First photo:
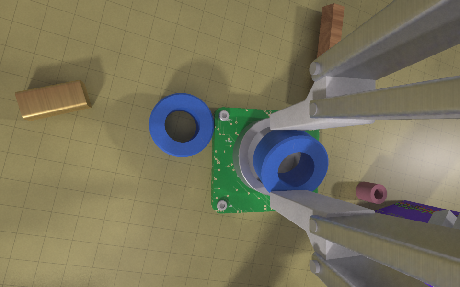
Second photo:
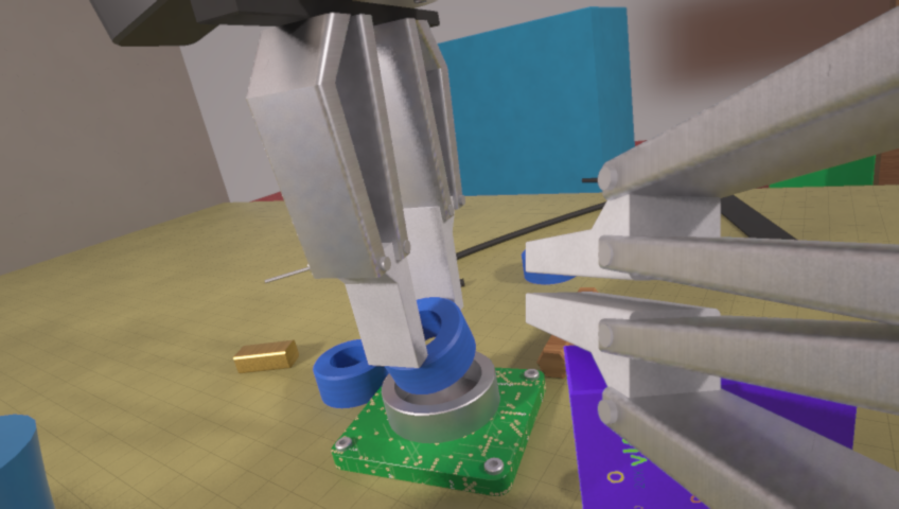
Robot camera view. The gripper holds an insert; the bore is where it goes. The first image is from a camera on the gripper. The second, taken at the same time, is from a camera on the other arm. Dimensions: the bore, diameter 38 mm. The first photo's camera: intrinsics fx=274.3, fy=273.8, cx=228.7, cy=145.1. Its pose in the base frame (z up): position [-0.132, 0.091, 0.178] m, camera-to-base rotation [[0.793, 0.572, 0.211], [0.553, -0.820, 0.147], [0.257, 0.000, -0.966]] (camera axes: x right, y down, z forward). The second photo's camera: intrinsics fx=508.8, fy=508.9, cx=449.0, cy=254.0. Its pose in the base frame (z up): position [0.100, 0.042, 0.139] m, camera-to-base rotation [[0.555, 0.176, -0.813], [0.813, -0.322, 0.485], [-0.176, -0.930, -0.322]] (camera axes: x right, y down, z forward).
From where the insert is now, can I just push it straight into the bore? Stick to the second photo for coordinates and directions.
No. Tilt the insert's tail end 13 degrees to the right and 17 degrees further from the camera, pivoting on its leading end. Then guide it straight in.
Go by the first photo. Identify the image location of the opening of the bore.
[276, 156]
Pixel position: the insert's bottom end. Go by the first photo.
[284, 157]
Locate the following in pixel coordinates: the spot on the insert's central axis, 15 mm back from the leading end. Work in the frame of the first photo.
[294, 168]
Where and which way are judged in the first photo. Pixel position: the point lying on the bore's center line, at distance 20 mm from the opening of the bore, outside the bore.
[292, 157]
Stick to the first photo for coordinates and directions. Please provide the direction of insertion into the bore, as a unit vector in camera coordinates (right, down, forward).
[-0.26, 0.00, 0.97]
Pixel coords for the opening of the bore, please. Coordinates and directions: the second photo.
[437, 377]
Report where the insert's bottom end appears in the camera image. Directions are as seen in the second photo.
[433, 355]
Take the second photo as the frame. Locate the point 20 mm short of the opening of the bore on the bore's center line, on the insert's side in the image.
[429, 336]
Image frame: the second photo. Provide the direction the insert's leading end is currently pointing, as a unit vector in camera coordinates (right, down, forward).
[0.34, 0.73, 0.59]
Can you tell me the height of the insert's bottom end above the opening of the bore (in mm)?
10.6 mm
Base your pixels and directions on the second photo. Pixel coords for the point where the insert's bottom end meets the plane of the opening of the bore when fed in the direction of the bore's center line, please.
[437, 377]
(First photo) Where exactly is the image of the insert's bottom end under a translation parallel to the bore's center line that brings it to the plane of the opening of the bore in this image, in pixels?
[276, 156]
